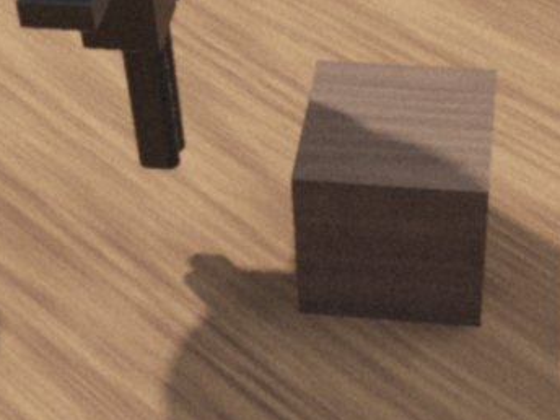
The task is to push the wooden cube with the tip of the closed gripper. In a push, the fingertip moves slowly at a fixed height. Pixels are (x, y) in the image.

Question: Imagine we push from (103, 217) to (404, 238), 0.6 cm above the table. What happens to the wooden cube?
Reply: It slides along with almost no turn.
